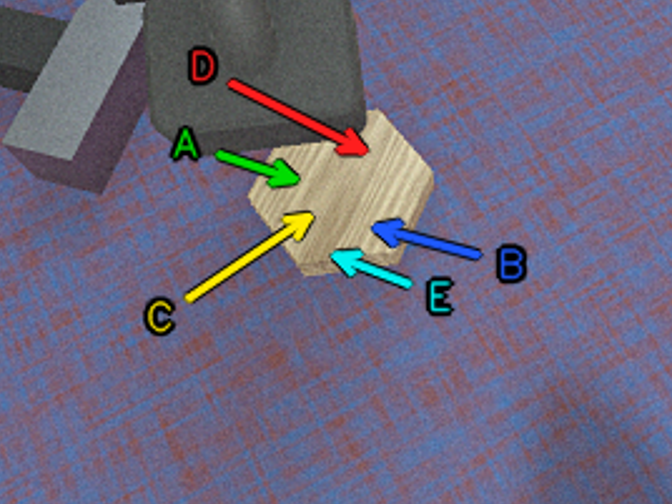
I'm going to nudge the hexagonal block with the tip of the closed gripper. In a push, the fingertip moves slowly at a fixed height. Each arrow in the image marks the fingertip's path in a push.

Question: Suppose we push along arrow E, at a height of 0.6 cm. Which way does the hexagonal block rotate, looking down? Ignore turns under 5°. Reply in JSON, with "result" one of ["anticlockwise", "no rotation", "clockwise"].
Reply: {"result": "clockwise"}

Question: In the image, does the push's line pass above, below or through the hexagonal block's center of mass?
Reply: Below it

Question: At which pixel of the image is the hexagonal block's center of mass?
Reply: [342, 190]

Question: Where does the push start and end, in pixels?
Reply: From [408, 283] to [336, 256]
